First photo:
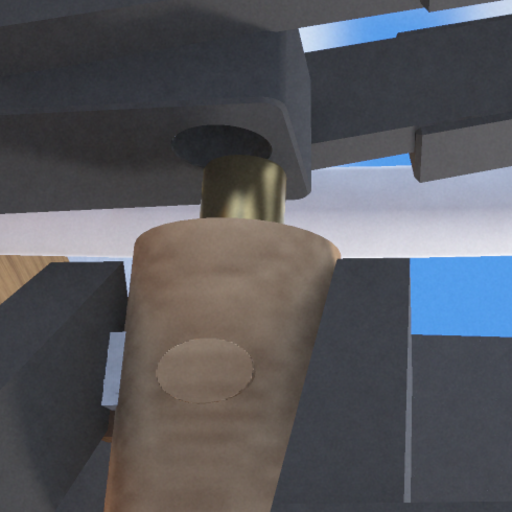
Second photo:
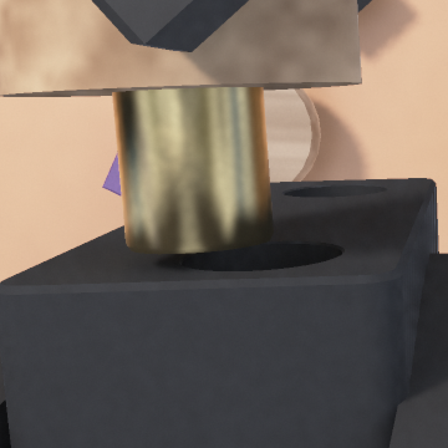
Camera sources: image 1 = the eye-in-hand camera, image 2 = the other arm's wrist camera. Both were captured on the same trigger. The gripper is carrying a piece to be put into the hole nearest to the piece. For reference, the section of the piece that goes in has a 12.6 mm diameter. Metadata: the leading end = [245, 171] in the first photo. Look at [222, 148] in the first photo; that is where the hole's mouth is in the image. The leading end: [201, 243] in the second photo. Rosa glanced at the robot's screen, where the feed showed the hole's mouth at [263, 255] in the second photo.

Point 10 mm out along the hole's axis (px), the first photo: [219, 210]
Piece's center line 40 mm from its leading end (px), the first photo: [227, 435]
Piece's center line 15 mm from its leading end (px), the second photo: [187, 73]
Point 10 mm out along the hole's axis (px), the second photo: [255, 146]
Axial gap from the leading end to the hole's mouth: 1.7 mm
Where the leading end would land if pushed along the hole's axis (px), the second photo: [203, 262]
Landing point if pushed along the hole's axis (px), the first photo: [245, 162]

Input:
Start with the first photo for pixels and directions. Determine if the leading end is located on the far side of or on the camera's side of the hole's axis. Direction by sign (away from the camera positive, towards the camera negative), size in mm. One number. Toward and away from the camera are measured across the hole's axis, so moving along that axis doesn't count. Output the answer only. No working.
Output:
4.1

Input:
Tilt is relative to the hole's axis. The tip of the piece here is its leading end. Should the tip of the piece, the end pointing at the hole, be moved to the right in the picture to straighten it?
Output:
No

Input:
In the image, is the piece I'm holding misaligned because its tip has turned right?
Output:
Yes

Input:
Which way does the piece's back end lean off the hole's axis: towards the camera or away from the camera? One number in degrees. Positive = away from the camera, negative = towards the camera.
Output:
1.3

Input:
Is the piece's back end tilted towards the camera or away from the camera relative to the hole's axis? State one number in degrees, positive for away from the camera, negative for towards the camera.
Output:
1.3

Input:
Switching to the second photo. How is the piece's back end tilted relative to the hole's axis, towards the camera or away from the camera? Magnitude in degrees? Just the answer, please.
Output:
Away, 2.3°

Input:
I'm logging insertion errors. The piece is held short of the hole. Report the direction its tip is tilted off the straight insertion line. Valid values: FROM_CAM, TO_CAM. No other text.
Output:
TO_CAM
